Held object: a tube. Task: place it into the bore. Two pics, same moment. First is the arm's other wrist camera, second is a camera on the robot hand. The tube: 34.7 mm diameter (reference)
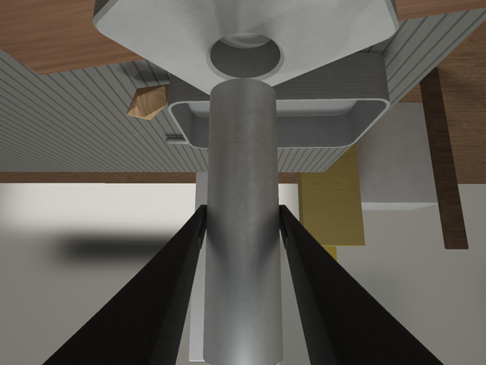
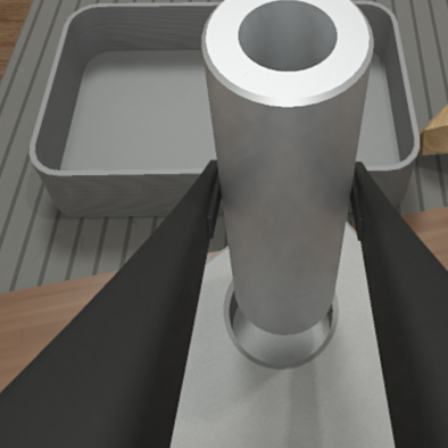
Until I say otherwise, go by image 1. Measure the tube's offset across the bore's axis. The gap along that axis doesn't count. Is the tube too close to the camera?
No.
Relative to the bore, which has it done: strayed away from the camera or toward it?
away
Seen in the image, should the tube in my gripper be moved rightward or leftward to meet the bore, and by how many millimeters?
Rightward, 1.2 mm
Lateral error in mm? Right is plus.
-1.2 mm
